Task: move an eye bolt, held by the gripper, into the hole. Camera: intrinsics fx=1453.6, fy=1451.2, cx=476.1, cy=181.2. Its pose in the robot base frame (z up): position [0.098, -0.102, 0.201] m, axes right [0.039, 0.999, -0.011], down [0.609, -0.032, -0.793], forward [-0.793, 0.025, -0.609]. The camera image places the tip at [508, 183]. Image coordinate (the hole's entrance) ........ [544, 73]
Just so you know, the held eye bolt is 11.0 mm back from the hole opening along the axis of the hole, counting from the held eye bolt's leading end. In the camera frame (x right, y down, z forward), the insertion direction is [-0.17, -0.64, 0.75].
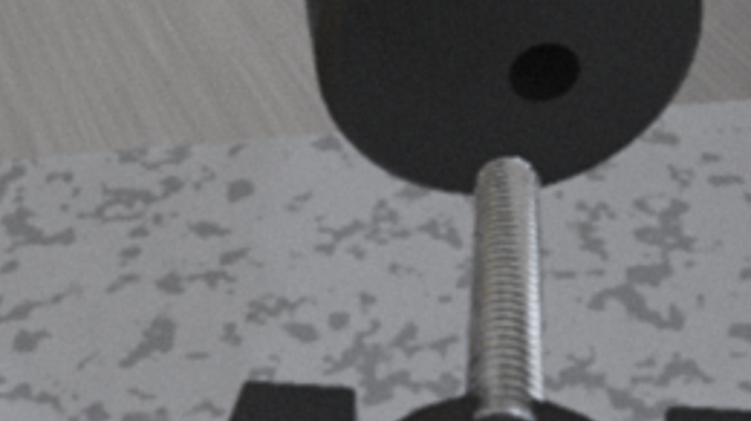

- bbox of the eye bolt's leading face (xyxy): [476, 156, 539, 210]
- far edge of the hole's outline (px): [552, 100]
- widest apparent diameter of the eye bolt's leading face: 63 px
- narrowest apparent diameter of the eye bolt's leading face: 53 px
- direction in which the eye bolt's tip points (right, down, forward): [0.03, -0.53, 0.85]
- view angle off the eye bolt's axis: 32°
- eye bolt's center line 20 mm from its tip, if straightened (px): [555, 341]
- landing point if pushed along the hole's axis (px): [486, 111]
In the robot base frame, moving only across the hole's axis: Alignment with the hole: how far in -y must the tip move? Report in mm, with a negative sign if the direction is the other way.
-6
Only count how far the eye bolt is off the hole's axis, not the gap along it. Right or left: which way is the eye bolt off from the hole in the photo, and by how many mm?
Left, 6 mm
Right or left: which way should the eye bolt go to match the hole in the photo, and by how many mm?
Right, 6 mm
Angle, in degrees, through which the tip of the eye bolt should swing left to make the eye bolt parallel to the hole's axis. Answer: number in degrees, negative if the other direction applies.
9
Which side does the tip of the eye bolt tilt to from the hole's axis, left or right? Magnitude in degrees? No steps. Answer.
9° right
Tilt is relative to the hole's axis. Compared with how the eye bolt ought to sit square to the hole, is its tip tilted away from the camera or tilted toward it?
Away from the camera
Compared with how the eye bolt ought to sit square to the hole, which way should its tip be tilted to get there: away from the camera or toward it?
Toward it
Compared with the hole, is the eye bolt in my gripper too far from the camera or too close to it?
It's too far from the camera.
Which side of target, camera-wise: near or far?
Far.
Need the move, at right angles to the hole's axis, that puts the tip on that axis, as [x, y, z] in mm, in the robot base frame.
[-0.6, 5.6, 3.8]
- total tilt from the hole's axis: 14°
